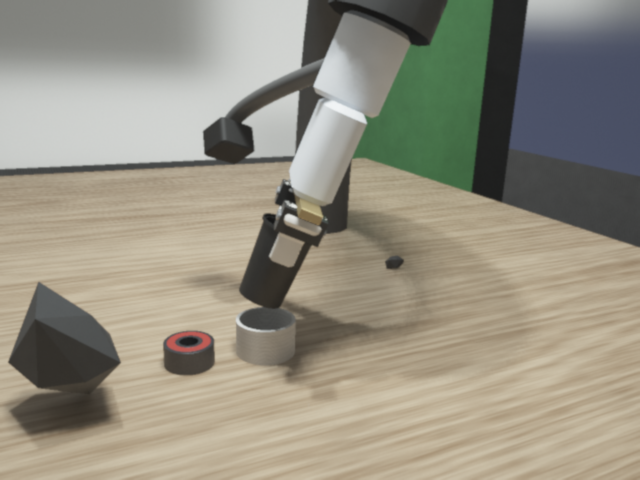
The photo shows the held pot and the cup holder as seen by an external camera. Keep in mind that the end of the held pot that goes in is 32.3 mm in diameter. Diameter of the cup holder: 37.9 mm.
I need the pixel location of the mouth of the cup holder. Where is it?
(265, 318)
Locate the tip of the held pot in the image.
(260, 296)
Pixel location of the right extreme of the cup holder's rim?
(292, 318)
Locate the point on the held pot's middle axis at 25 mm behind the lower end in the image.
(273, 266)
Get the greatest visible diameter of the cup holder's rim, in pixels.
53 px
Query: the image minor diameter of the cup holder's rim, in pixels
22 px
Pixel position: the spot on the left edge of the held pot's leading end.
(238, 289)
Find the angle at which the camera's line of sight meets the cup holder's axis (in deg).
65 deg
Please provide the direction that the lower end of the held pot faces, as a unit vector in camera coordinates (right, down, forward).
[-0.40, 0.89, 0.23]
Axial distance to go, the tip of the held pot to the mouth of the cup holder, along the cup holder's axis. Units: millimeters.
14.9 mm
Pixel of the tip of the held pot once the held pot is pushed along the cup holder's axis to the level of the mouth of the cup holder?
(259, 316)
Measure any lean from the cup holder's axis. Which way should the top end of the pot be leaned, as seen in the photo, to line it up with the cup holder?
Left
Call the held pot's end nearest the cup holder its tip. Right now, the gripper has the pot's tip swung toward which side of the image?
Left
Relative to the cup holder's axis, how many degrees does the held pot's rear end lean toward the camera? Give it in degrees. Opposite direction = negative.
-1
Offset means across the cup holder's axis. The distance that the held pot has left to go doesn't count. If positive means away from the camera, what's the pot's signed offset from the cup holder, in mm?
+4.2 mm
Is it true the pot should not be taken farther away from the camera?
Yes
